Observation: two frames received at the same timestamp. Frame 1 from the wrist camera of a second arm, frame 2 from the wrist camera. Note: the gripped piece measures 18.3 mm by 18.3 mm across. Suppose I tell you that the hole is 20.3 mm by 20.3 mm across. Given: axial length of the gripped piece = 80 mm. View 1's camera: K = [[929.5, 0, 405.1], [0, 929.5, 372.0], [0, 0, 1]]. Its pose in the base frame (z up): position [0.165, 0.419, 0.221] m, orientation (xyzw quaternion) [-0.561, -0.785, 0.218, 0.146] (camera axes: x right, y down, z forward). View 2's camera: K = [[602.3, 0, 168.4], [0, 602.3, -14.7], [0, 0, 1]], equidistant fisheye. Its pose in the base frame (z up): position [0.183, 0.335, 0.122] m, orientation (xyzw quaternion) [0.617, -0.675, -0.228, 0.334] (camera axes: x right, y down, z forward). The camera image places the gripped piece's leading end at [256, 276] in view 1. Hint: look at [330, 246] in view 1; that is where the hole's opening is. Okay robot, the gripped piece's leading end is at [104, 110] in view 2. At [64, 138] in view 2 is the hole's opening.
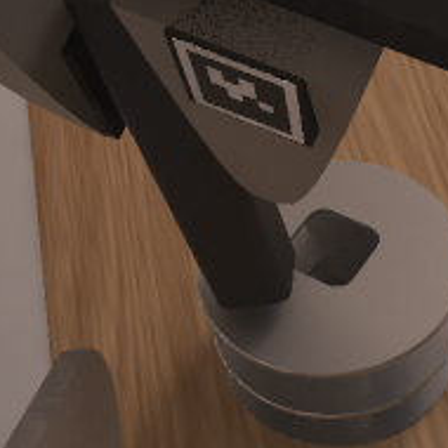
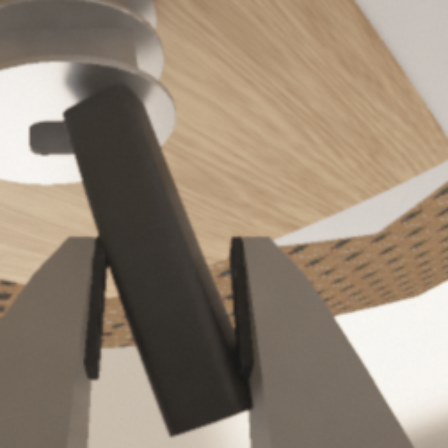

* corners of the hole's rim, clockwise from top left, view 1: [317, 203], [386, 234], [343, 292], [273, 259]
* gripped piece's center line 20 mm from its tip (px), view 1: [230, 217]
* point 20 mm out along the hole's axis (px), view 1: [322, 192]
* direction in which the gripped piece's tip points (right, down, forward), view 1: [0.16, 0.57, 0.80]
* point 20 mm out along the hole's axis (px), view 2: [71, 204]
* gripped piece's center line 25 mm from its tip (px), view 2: [134, 197]
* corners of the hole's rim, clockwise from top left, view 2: [27, 120], [103, 118], [98, 153], [29, 156]
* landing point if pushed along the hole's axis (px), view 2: [103, 102]
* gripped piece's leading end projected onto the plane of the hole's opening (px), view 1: [258, 282]

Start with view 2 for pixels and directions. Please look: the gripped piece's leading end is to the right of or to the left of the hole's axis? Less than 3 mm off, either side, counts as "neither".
right

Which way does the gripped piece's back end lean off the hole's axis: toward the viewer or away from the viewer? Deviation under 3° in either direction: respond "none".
none

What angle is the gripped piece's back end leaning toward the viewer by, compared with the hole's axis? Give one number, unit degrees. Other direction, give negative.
-1

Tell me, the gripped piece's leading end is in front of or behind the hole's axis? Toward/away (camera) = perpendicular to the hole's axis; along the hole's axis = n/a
in front

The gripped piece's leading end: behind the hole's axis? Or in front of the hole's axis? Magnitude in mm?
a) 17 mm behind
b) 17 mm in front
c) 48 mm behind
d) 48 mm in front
b

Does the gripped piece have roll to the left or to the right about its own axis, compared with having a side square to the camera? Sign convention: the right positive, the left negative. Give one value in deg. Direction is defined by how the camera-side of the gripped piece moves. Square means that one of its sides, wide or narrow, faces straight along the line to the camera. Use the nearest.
-15

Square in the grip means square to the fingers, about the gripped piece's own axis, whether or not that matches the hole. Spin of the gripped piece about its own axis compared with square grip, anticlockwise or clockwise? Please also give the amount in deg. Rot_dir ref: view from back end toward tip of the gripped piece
19° anticlockwise

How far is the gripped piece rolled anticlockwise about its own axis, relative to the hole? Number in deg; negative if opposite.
+30

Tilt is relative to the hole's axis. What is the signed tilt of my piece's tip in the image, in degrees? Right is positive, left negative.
-10°

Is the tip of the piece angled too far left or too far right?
Too far left

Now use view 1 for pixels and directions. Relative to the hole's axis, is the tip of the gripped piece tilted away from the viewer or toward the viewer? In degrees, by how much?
7° toward

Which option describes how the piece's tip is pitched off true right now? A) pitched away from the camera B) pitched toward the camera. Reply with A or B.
B
